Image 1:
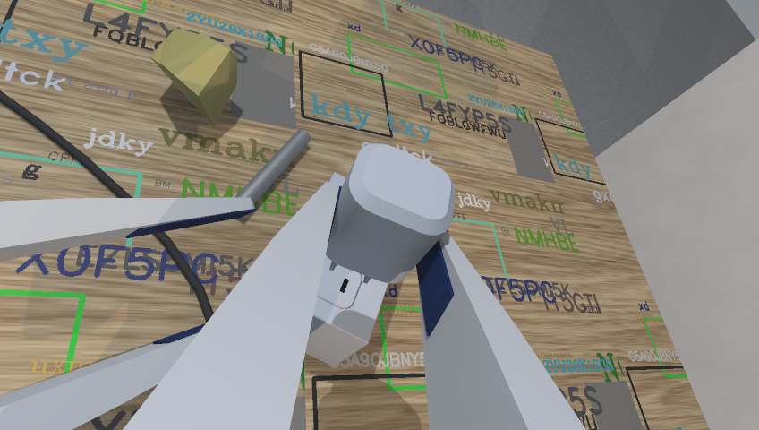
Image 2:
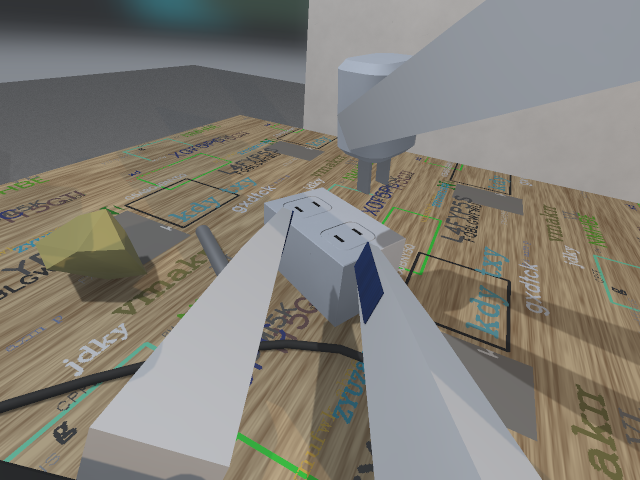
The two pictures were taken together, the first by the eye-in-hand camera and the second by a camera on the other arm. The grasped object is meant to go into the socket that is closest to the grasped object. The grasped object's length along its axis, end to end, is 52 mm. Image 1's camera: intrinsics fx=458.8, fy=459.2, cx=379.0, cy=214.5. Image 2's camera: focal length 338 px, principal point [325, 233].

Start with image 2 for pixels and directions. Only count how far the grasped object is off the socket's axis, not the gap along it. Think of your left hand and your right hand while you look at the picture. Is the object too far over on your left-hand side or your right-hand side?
It's too far over on the right-hand side.

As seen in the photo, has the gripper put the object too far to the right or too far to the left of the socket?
It has put it too far to the right.

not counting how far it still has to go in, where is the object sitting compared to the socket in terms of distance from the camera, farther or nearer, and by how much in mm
nearer, 8.4 mm

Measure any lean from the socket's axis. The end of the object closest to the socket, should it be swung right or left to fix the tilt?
It should be swung left.

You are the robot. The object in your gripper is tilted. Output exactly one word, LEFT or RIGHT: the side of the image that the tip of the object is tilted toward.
RIGHT

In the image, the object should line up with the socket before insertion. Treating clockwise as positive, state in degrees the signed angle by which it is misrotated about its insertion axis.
-5°

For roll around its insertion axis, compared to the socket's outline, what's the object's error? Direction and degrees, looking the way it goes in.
Counterclockwise 5°

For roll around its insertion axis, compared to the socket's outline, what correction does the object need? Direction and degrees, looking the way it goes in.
Clockwise 5°

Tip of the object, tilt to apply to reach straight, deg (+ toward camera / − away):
3°

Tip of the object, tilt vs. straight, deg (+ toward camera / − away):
-3°
